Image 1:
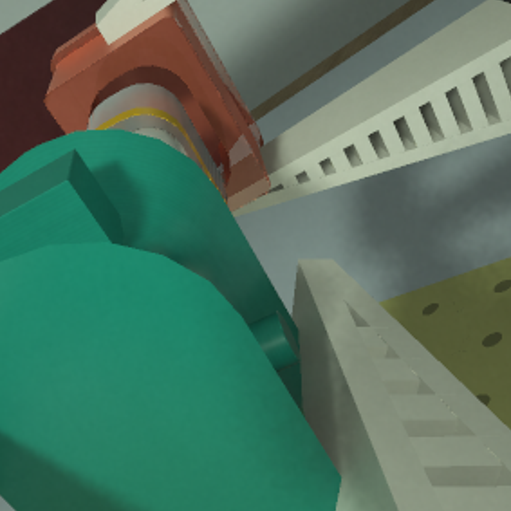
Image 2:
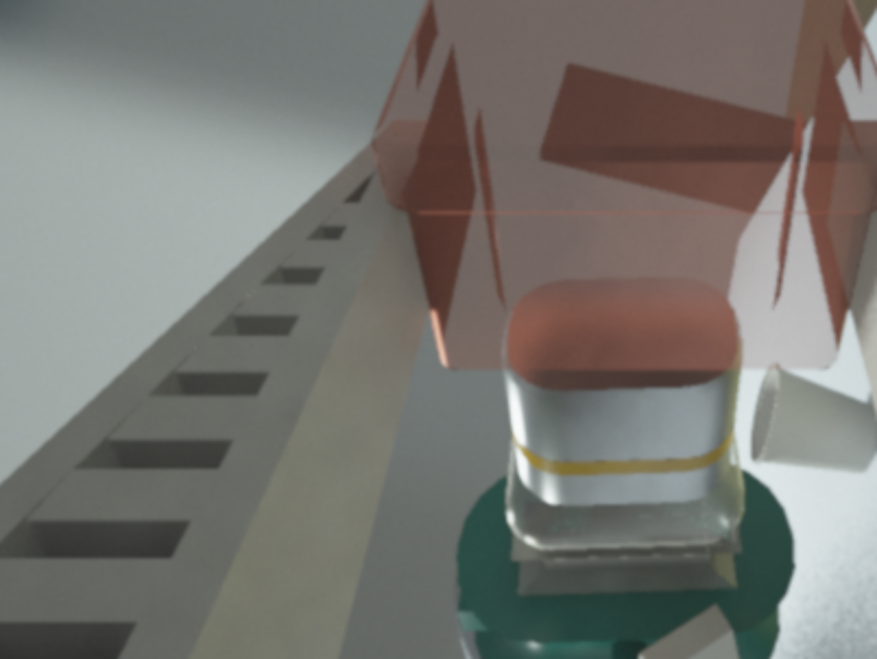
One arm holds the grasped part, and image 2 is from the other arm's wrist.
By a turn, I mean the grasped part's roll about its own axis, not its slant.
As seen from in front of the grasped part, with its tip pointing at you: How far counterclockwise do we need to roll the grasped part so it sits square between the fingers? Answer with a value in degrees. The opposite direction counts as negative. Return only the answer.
29
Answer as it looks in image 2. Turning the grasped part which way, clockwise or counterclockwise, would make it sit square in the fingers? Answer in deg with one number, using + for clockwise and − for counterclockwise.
-29
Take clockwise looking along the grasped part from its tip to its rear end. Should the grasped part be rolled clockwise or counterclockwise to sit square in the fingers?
Counterclockwise
